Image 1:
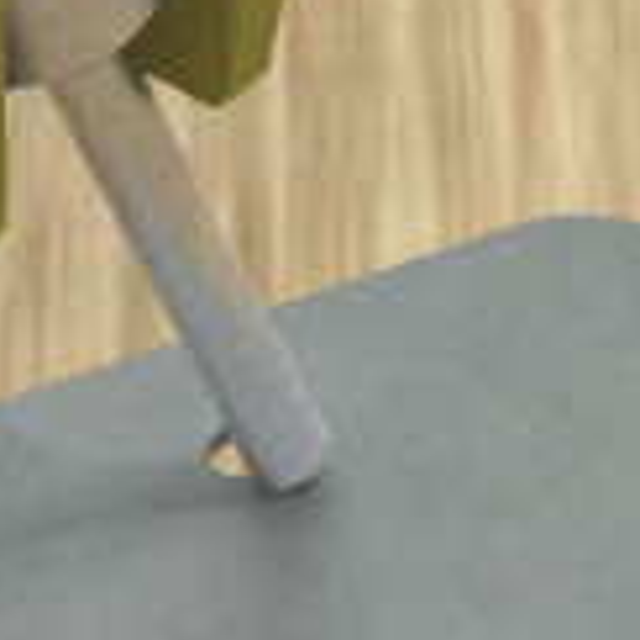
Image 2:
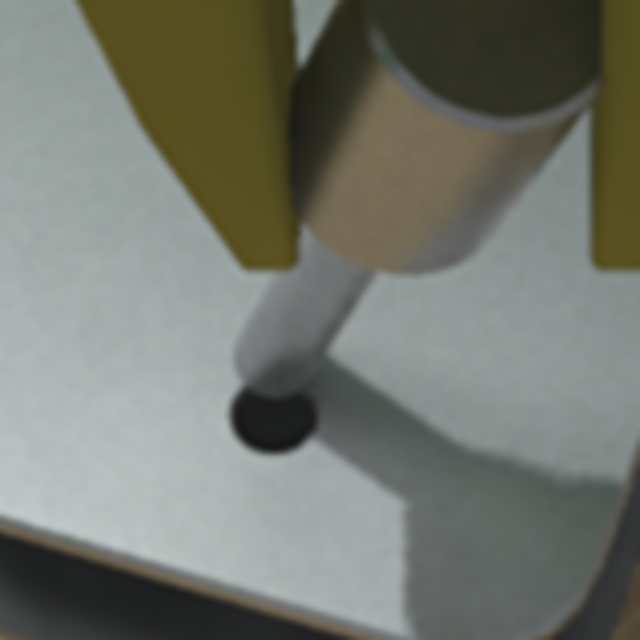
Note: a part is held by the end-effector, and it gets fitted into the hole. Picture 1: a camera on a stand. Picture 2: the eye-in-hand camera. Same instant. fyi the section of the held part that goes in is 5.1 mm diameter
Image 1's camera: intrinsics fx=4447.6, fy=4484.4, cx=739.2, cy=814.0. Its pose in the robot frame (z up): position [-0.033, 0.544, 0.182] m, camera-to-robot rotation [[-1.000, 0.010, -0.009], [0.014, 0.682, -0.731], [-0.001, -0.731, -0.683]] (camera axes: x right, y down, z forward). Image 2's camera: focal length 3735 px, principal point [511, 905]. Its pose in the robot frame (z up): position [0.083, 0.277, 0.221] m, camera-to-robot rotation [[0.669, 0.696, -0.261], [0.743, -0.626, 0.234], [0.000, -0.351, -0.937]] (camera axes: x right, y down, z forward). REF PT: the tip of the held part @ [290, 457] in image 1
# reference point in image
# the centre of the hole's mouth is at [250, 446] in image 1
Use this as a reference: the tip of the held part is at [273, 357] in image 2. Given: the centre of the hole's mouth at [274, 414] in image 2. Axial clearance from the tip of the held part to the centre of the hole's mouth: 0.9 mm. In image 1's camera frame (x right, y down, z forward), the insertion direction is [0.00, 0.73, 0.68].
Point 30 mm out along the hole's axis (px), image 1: [207, 7]
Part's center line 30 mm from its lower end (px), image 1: [84, 62]
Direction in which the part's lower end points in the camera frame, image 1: [0.30, 0.64, 0.71]
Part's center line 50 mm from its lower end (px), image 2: [472, 34]
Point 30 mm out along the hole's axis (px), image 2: [241, 148]
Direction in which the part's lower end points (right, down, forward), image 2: [-0.25, 0.17, 0.95]
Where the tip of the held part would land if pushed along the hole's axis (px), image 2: [274, 364]
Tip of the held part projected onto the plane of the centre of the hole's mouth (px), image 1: [291, 470]

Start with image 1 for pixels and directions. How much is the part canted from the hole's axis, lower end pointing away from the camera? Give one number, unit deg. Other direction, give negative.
2

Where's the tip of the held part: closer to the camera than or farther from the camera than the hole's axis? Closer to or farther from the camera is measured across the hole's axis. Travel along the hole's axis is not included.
Closer

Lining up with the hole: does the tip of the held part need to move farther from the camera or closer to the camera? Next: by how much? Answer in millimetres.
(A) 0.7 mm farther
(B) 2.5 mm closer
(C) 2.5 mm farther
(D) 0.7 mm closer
C

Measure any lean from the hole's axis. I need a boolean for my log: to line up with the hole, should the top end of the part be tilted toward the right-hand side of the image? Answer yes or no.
yes

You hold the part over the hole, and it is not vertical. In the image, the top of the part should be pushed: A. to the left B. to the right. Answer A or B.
B

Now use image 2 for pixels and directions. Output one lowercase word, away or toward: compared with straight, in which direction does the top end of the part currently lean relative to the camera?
toward
